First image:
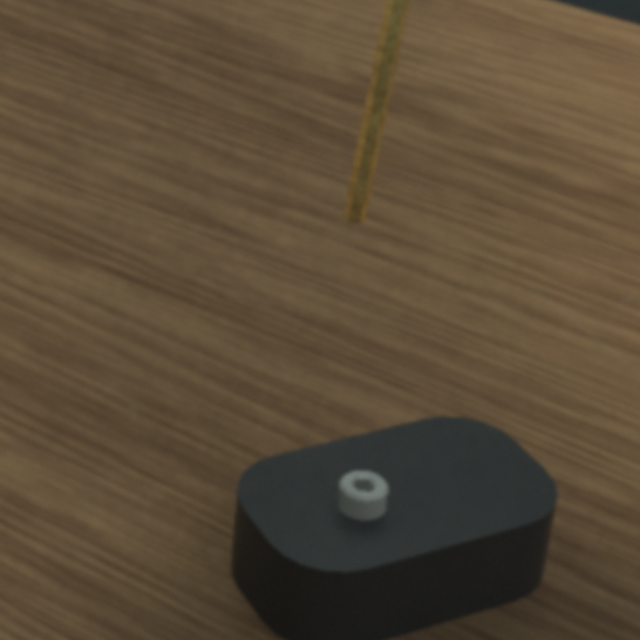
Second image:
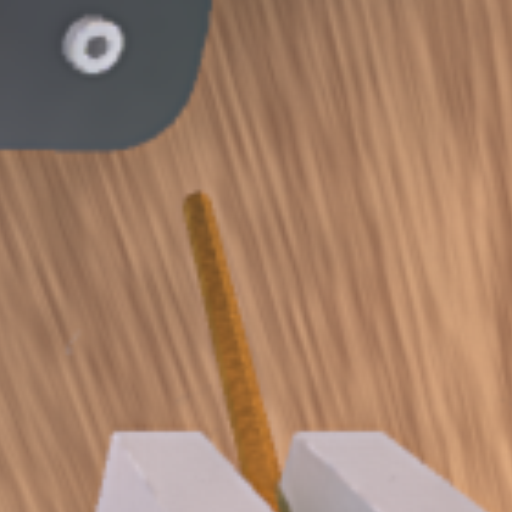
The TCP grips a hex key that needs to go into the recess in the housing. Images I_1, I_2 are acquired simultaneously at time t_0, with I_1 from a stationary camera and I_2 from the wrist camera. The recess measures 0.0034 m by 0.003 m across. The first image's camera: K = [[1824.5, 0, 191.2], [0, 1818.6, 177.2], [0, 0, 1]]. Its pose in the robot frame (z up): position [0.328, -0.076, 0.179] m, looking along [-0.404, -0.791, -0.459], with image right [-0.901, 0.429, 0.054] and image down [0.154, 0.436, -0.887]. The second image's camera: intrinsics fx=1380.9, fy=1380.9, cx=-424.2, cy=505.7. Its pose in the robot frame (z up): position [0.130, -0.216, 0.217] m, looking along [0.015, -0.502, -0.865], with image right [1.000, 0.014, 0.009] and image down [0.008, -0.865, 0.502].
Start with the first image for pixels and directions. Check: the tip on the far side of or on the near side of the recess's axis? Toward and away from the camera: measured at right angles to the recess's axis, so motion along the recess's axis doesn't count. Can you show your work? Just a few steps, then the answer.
The first image: tip at (353, 220), recess at (364, 483)
The second image: tip at (196, 202), recess at (97, 48)
Let g be the gap along the axis, d the offset away from the first image's camera, and s the offset to the right in the first image
s ≈ -5.8 mm
In the first image it looks 36.0 mm out along the axis: 0.81 g + 0.59 d + 0.01 s = 36.0
In the second image it looks 8.2 mm across the axis (down is positive): 1.0 d - 0.09 s = 8.2
Solving: g = 38.9 mm, d = 7.7 mm
=> far side
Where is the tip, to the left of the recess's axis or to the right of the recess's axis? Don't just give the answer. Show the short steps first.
Tip at (353, 220), recess at (364, 483)
Gap along the axis ≈ 39.0 mm
Pushed straight in, it lands at (328, 448)
Its miss has a component of 39.2 px left
Scale that way ≈ 6.81 px/mm
Offset = 39.2 / 6.81 = 5.8 mm
=> left
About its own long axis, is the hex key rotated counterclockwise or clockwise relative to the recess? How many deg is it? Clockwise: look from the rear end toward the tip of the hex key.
Unclear from this view: probably between 6 degrees clockwise and 28 degrees counterclockwise. I'd look again from closer, or from another side.
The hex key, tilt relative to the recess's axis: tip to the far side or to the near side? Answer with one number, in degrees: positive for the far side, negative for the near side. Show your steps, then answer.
If it were straight, the hex key would be seen about 62° from end-on
It's seen about 78° from end-on
Its rear end leans 78 - 62 = 16° to the far side, so its tip points to the near side
=> -16
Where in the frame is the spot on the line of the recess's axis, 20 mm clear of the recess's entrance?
(377, 369)
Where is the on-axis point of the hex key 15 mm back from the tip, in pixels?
(374, 117)
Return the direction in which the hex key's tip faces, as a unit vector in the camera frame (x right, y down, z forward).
[-0.18, 0.96, 0.20]
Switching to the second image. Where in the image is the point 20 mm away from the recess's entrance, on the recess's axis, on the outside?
(150, 81)
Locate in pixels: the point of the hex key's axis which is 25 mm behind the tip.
(223, 314)
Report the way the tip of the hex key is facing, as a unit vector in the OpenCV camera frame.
[0.22, -0.64, 0.74]
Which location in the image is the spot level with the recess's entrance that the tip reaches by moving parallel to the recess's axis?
(87, 117)
